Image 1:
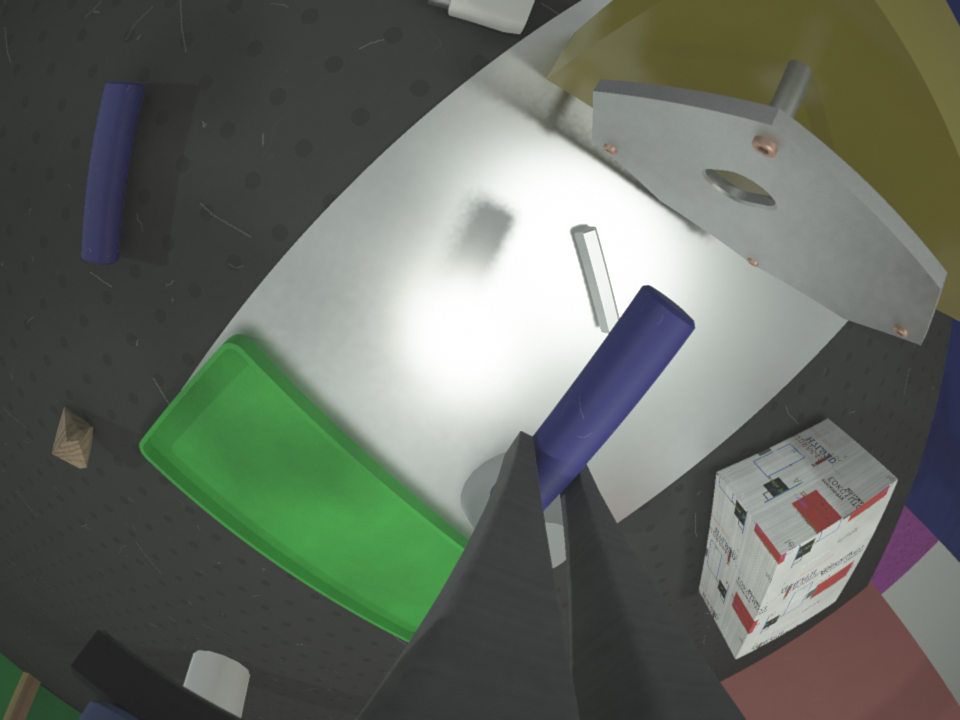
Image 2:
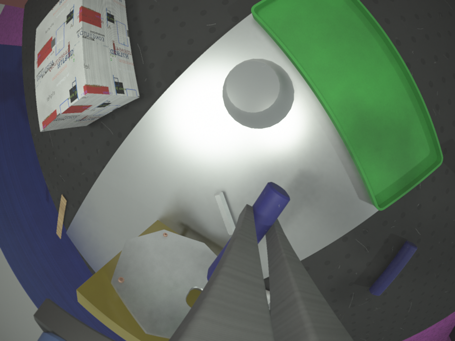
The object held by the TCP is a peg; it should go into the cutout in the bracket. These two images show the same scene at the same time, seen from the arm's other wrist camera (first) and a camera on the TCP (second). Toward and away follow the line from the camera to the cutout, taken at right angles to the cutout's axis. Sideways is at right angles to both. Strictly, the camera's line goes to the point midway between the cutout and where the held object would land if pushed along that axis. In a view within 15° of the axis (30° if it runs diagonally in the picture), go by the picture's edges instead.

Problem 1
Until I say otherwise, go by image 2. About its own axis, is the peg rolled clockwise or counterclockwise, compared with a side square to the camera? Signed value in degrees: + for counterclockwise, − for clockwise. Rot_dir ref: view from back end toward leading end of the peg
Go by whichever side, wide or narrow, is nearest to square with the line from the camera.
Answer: 22
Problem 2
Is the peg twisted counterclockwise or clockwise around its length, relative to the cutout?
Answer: Counterclockwise
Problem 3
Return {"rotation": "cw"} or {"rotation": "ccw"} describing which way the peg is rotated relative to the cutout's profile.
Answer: {"rotation": "ccw"}
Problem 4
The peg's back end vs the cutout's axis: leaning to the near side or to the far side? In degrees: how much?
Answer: 6° to the far side
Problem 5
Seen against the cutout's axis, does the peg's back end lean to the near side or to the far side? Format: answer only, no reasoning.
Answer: Far side
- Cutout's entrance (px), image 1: (738, 189)
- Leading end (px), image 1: (670, 302)
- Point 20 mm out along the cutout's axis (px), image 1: (700, 256)
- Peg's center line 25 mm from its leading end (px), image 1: (612, 381)
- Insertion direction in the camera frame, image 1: [0.47, -0.82, -0.33]
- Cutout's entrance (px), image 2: (196, 297)
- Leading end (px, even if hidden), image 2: (215, 277)
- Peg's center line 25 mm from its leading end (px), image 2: (232, 255)
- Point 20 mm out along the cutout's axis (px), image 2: (206, 286)
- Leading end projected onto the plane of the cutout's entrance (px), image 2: (197, 298)
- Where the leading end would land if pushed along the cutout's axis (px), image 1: (736, 187)
